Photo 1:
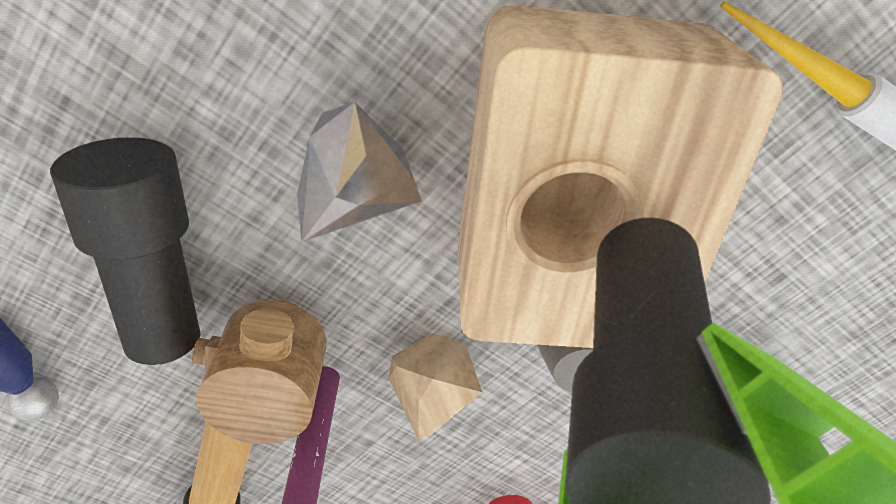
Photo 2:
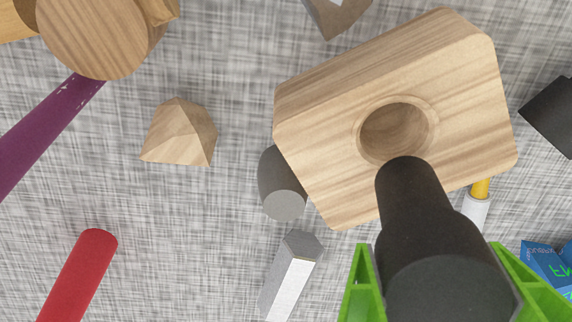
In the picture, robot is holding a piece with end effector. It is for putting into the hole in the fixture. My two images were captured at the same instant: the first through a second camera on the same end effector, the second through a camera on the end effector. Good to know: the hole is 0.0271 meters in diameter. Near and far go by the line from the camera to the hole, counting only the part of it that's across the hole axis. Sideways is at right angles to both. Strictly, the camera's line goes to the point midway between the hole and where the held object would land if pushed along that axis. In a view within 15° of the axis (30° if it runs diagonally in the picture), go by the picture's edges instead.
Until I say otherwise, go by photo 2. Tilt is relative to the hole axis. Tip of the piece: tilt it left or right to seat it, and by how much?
Left by 2°
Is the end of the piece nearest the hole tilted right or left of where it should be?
right
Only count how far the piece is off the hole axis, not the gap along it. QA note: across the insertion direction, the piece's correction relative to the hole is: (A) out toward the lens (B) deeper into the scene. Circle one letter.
A
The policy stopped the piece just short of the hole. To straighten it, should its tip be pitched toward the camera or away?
Its tip should be pitched toward the camera.
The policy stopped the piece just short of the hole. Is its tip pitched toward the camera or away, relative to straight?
Its tip is pitched away from the camera.
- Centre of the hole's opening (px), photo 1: (574, 223)
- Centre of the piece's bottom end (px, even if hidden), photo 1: (646, 254)
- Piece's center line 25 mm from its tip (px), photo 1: (651, 320)
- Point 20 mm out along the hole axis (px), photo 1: (590, 271)
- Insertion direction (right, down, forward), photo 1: [-0.01, -0.57, 0.82]
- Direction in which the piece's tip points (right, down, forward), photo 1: [0.21, -0.57, 0.80]
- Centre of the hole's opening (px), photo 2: (395, 135)
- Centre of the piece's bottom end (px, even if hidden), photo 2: (404, 181)
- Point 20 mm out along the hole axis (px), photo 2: (408, 165)
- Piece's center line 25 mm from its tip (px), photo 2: (415, 213)
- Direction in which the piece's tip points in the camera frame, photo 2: [0.12, -0.41, 0.91]
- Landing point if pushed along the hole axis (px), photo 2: (400, 171)
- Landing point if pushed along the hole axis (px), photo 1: (639, 240)
